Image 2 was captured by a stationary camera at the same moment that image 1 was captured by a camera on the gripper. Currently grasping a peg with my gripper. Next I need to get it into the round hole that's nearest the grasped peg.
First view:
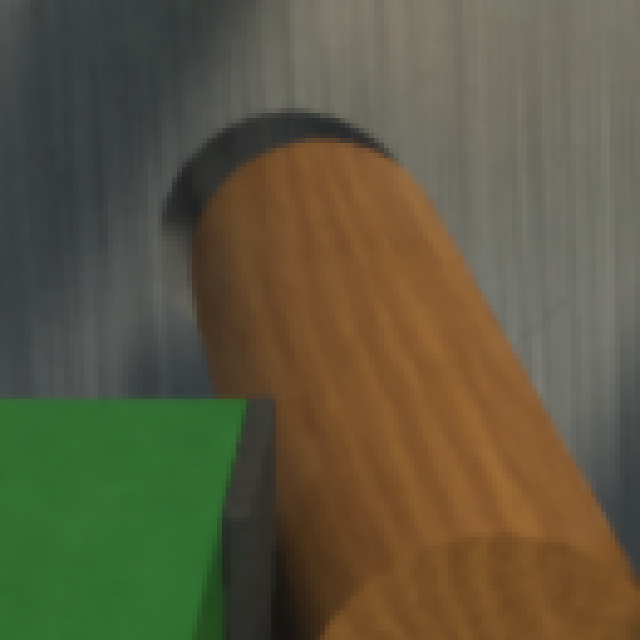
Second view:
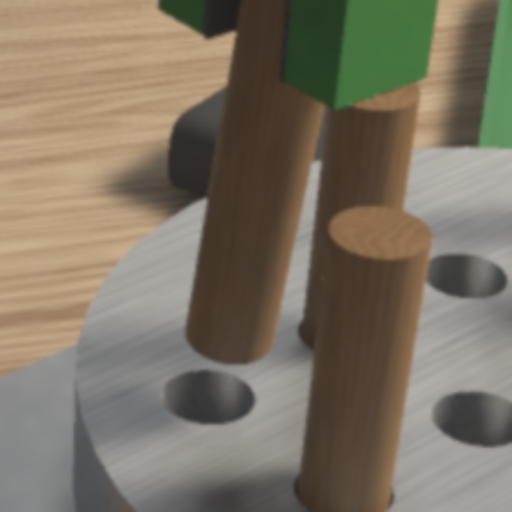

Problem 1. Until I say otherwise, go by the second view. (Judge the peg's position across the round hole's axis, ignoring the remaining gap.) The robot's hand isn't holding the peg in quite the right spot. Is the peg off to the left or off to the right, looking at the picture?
It's off to the right.
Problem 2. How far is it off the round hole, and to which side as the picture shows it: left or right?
2 mm to the right
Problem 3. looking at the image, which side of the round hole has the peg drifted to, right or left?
right
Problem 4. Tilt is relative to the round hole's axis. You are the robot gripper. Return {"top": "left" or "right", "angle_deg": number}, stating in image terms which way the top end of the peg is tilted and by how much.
{"top": "right", "angle_deg": 5}
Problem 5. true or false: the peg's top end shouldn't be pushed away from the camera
false
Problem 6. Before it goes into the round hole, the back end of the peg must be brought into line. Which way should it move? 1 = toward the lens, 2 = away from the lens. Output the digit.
2
